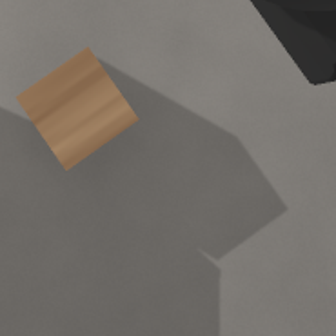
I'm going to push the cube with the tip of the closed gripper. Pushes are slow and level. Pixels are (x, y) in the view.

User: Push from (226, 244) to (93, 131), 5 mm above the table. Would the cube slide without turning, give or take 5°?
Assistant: Yes.
